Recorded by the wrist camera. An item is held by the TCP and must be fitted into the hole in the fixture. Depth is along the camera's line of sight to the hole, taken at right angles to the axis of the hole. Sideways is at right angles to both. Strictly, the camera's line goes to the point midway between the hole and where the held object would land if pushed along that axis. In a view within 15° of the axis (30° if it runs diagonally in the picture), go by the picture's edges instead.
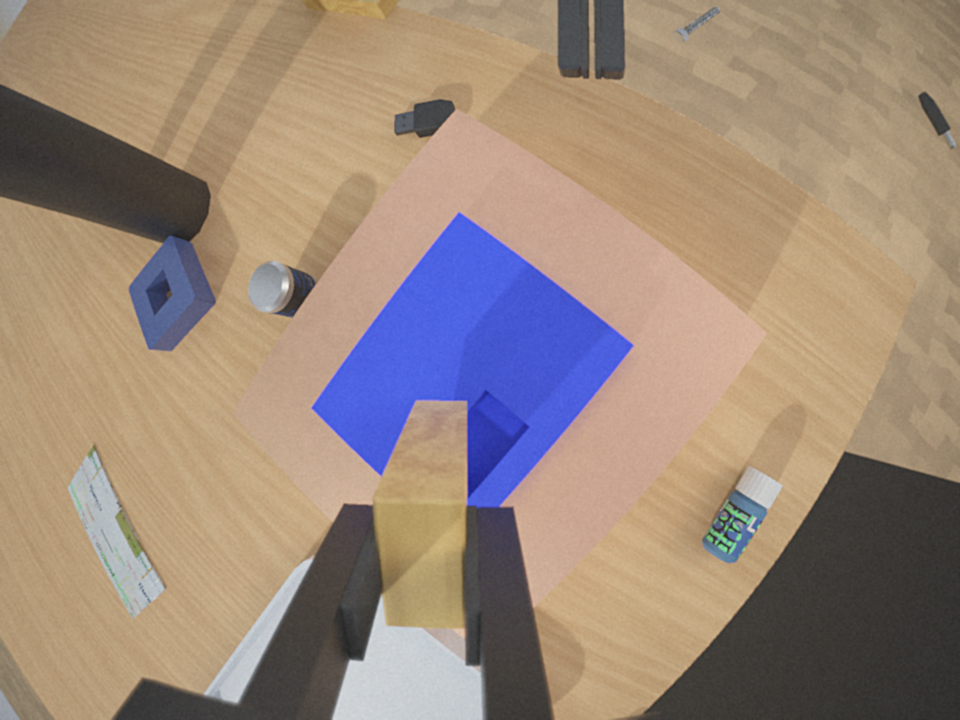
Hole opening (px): (476, 445)
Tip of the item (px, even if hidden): (442, 444)
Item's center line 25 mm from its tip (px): (437, 473)
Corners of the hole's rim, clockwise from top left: (485, 389), (529, 426), (467, 499), (426, 462)
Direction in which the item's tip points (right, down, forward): [-0.02, -0.16, 0.99]
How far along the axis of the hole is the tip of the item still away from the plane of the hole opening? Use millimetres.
Can't tell exactly when looking along the axis: roughly 0 to 17 mm. A look from the side would help.
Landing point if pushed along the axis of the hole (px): (447, 442)
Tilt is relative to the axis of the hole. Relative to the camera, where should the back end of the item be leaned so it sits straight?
Away from the camera
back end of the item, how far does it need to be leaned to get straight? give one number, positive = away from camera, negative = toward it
+6°
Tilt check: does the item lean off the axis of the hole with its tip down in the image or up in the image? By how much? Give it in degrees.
16° up
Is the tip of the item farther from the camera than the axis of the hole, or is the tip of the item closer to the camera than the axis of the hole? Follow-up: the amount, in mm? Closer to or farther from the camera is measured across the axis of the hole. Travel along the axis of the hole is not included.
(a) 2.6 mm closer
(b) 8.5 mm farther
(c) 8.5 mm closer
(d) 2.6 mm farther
b
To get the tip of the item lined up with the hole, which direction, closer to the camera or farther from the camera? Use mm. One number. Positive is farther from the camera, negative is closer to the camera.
-8.5
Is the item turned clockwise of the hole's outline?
No.
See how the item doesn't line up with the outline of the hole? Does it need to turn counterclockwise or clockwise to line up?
clockwise
